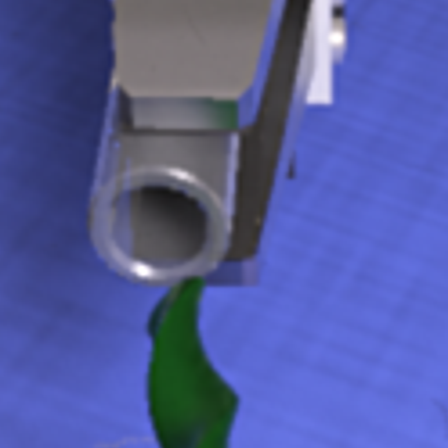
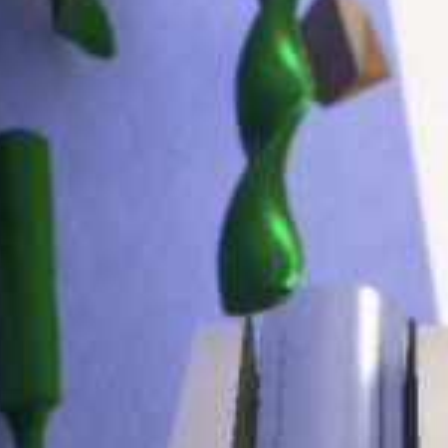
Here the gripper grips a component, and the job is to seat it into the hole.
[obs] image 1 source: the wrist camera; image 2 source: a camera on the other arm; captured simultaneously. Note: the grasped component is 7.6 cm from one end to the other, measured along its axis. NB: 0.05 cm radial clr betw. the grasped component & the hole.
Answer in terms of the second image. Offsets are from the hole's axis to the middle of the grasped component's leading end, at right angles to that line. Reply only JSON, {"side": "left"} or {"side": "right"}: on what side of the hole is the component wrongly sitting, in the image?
{"side": "left"}

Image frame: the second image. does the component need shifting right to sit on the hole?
yes
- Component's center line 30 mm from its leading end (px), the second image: (277, 52)
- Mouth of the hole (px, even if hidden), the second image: (333, 328)
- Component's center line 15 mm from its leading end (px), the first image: (194, 404)
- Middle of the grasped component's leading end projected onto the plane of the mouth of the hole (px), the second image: (255, 317)

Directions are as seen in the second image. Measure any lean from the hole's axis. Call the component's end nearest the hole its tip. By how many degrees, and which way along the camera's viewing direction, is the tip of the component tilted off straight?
10° away from the camera

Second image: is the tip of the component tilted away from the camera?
yes
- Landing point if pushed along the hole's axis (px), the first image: (177, 295)

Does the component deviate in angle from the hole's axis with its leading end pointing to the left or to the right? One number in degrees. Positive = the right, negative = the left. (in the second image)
-1
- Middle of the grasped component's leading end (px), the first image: (175, 307)
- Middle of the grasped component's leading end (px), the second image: (256, 301)
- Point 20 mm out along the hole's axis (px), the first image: (141, 365)
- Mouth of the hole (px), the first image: (158, 231)
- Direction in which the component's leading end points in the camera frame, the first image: [-0.16, -0.70, 0.69]
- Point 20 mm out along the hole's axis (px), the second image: (338, 177)

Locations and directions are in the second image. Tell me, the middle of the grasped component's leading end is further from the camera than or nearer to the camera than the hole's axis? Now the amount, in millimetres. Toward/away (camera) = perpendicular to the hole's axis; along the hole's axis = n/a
Nearer, 1 mm

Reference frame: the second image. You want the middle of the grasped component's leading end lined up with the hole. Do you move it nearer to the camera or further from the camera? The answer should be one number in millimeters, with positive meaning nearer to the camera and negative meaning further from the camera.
-1
